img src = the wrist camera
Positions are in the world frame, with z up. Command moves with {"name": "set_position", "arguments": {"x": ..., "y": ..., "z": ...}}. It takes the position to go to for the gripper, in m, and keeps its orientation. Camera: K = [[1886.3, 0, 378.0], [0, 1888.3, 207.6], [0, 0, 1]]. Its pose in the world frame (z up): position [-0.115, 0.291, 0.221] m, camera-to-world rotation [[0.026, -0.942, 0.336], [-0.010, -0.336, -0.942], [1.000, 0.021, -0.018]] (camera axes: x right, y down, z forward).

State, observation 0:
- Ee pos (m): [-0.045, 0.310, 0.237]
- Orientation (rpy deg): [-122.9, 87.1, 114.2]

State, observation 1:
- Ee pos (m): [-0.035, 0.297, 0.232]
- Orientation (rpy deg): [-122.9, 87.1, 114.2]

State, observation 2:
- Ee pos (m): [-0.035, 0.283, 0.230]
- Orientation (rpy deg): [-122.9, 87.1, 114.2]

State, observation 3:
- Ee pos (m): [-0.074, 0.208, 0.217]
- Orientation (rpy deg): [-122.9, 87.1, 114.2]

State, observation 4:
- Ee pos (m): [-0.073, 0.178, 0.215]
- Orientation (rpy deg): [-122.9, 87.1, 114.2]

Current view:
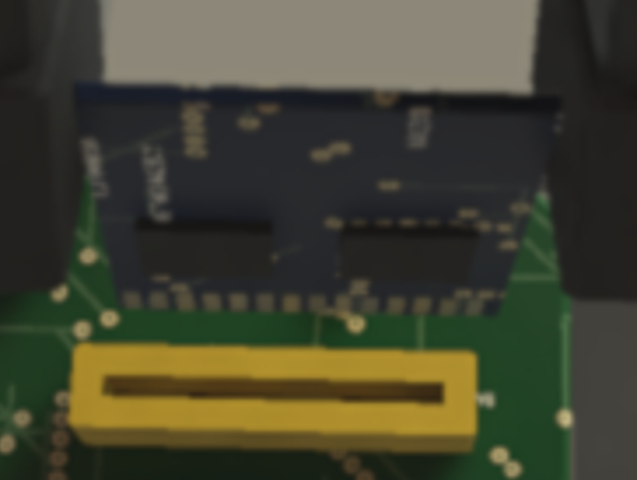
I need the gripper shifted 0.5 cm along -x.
{"name": "set_position", "arguments": {"x": -0.078, "y": 0.178, "z": 0.215}}
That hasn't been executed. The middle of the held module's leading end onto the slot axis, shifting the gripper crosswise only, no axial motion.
{"name": "set_position", "arguments": {"x": -0.075, "y": 0.178, "z": 0.211}}
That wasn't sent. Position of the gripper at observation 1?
[-0.035, 0.297, 0.232]
